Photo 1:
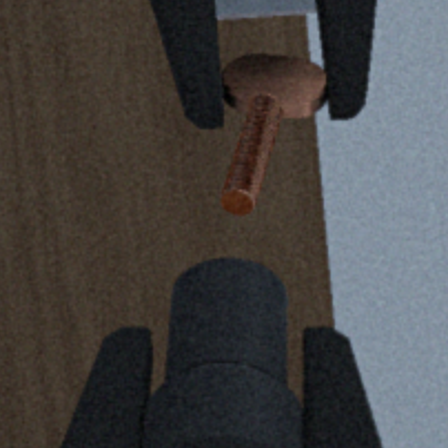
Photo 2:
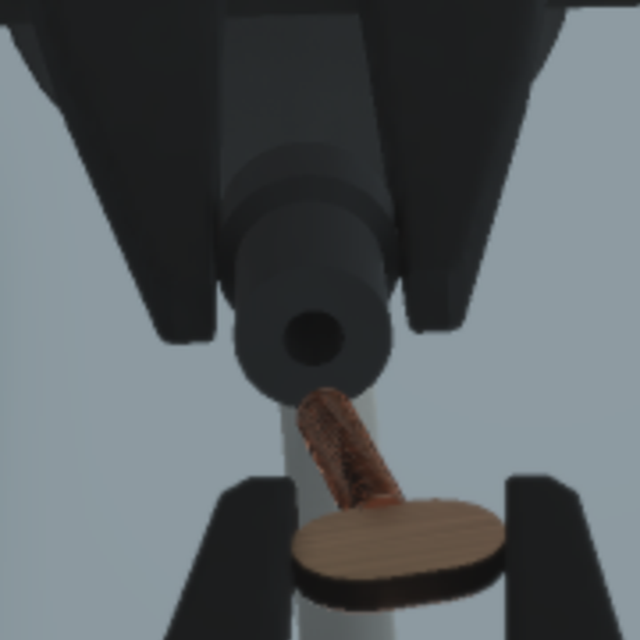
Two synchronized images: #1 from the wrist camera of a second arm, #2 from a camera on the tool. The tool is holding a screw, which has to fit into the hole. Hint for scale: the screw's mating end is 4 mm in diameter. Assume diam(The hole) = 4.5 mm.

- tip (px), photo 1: [237, 203]
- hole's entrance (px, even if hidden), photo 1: [229, 297]
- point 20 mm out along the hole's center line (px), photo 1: [235, 161]
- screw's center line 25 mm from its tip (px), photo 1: [280, 65]
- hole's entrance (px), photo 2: [313, 338]
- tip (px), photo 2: [323, 413]
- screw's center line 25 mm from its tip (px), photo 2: [415, 586]
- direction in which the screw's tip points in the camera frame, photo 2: [-0.30, -0.31, 0.90]
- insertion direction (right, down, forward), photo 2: [-0.11, -0.36, 0.93]
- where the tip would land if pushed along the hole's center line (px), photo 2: [317, 325]
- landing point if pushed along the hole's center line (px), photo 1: [233, 304]

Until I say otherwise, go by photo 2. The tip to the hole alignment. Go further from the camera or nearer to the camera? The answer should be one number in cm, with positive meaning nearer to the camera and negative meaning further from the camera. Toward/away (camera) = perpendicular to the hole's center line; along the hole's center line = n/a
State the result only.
-0.10

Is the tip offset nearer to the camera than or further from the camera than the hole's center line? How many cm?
nearer, 0.10 cm

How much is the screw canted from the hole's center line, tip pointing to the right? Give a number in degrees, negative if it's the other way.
-11

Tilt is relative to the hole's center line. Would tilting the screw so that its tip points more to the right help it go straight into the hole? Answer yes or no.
yes

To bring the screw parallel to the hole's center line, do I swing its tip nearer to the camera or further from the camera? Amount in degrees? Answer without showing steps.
nearer, 2 degrees

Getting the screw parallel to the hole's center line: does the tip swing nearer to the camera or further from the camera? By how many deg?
nearer, 2 degrees

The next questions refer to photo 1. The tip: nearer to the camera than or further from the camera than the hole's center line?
further

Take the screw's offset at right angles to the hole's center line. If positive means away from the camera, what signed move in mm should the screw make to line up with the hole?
-1.0 mm

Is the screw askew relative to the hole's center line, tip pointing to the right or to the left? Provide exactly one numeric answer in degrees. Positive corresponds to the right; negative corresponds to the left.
-11

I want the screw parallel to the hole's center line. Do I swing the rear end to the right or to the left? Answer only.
left
